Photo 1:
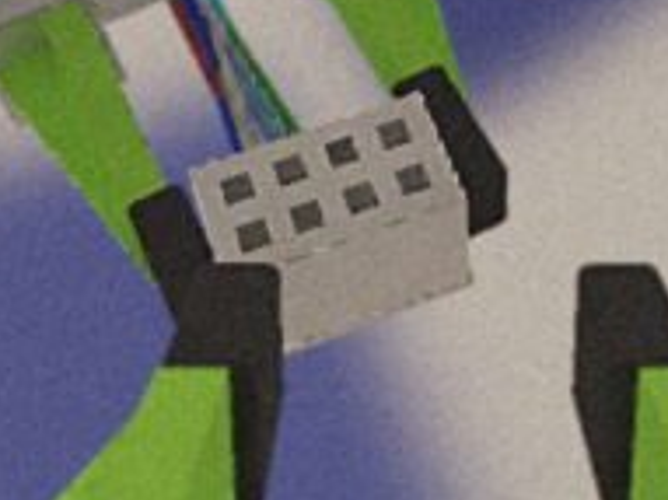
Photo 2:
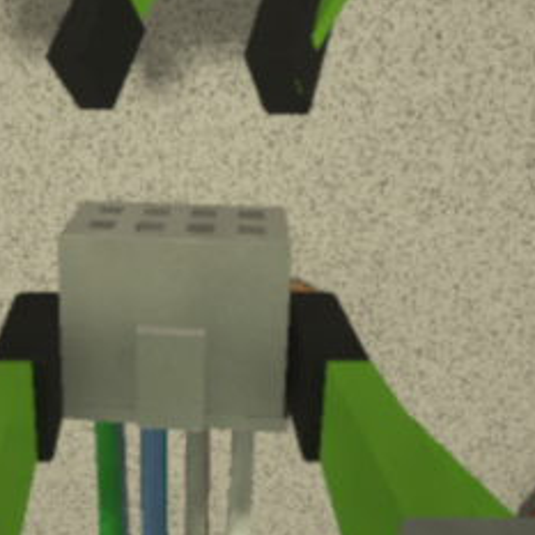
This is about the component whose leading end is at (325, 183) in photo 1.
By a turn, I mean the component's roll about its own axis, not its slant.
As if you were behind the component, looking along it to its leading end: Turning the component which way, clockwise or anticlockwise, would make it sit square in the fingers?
Clockwise
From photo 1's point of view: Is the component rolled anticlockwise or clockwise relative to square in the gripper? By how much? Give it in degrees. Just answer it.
Clockwise, 6°
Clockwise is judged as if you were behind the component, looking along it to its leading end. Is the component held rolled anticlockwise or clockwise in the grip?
Anticlockwise
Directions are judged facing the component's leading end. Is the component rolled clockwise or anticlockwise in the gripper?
Clockwise
